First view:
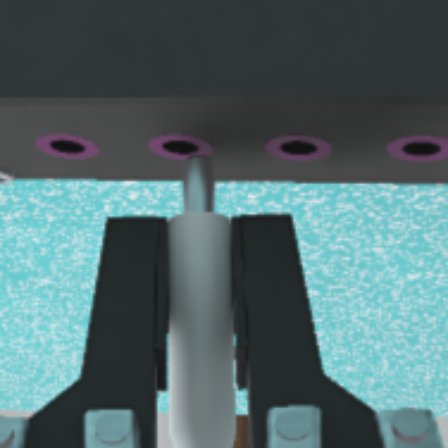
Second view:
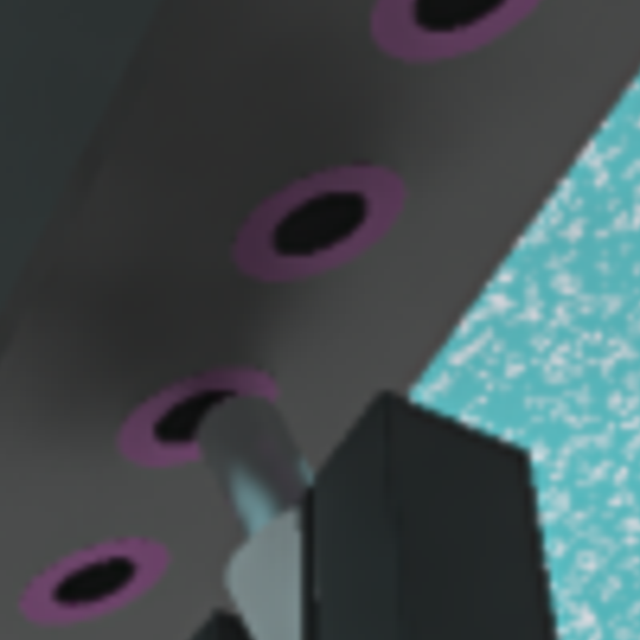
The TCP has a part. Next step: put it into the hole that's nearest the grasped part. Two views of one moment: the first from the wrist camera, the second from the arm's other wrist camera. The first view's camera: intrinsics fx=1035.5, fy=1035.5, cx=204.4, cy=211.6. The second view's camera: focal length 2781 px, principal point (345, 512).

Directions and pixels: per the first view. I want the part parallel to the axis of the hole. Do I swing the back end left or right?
left
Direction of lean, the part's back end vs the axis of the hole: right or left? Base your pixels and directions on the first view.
right
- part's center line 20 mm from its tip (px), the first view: (200, 274)
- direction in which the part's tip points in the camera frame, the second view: [-0.42, -0.77, 0.48]
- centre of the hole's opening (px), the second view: (197, 417)
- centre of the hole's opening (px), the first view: (180, 147)
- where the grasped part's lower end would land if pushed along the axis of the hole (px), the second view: (219, 388)
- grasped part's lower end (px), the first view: (198, 158)
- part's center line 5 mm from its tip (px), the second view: (262, 474)
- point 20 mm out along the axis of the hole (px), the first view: (170, 262)
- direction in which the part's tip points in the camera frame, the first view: [-0.02, -0.95, 0.32]
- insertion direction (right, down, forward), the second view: [-0.38, -0.83, 0.42]
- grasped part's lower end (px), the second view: (230, 413)
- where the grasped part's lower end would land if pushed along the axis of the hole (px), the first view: (199, 147)
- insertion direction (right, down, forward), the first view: [0.08, -0.95, 0.31]
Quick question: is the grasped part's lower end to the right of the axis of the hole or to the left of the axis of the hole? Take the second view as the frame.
right
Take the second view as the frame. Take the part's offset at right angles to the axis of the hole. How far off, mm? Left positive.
-2 mm
